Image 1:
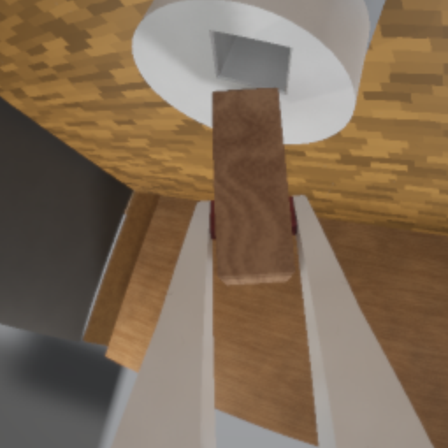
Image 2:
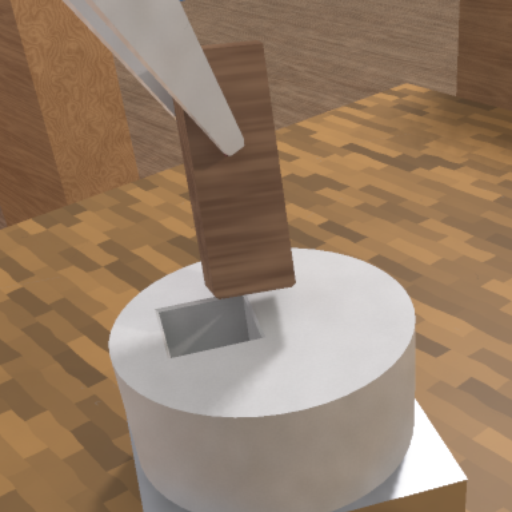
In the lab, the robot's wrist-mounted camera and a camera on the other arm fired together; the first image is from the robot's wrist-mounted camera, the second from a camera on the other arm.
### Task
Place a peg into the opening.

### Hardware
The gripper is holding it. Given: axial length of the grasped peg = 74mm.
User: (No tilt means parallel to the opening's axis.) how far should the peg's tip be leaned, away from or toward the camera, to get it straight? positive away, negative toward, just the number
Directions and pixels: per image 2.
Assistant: +20°

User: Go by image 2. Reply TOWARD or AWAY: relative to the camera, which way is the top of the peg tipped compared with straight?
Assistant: AWAY

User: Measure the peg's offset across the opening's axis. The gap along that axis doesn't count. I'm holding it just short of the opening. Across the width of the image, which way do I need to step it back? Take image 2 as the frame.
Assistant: To the left.

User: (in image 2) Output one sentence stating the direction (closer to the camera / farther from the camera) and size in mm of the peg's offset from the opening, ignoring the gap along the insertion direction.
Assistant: The peg is 2.4 mm farther from the camera.

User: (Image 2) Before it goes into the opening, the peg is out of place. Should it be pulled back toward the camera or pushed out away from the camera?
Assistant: Pulled back

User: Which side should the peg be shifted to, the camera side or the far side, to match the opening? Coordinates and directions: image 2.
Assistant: The camera side, 2.4 mm.
